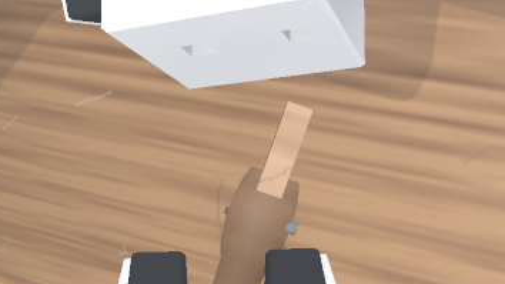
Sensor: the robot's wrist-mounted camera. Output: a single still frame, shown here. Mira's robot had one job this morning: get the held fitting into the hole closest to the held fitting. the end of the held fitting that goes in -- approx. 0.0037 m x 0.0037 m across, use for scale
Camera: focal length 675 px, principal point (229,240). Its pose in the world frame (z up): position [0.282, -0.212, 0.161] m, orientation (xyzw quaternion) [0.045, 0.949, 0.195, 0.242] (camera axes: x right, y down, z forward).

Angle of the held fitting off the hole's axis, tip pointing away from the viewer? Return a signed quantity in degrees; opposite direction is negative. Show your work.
If it were straight, the held fitting would be seen about 73° from end-on
It's seen about 83° from end-on
Its back end leans 83 - 73 = 10° away from the viewer, so its tip points toward the viewer
So: -10
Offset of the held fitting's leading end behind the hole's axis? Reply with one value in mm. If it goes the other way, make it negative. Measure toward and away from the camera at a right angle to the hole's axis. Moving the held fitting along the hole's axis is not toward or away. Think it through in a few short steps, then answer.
Tip at (299,106), hole at (299,34)
Gap along the axis ≈ 11.1 mm
Pushed straight in, it lands at (299,31)
Its miss has a component of 2.9 px toward the viewer
Scale that way ≈ 2.75 px/mm
Offset = 2.9 / 2.75 = 1.1 mm
So: -1.1
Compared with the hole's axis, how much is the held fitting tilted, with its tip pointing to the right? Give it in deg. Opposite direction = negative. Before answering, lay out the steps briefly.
Tip at (299,106)
20 mm back along its center line: (252,238)
If it were straight, that would be at (300,246)
The difference has a component of 48.6 px to the left
At about 7.03 px/mm, that's 48.6 / 7.03 = 6.9 mm
Its back end leans asin(6.9 / 20) = 20° that way, so its tip points to the right
So: 20
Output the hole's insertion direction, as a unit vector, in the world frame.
[0.05, -0.88, -0.47]
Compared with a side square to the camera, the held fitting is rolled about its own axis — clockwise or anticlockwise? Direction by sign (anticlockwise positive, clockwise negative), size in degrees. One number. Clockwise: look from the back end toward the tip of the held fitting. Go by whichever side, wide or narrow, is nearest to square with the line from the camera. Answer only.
-3
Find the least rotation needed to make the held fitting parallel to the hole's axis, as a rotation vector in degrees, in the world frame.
[1, -10, 20]
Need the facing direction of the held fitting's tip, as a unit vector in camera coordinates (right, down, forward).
[0.33, -0.94, -0.10]
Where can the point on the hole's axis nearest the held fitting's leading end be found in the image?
(300,109)
